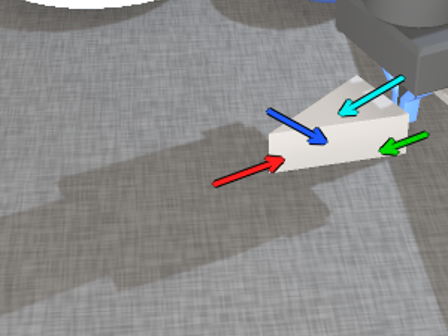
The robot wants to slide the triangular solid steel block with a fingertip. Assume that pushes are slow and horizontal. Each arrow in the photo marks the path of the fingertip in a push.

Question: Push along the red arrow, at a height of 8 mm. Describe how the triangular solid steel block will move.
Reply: It slides along with almost no turn.

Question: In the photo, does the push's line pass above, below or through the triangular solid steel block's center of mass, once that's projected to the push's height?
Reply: Through it

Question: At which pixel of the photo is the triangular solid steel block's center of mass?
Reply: (344, 126)

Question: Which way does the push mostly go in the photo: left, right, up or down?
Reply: right

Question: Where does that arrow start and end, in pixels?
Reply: From (215, 184) to (280, 160)
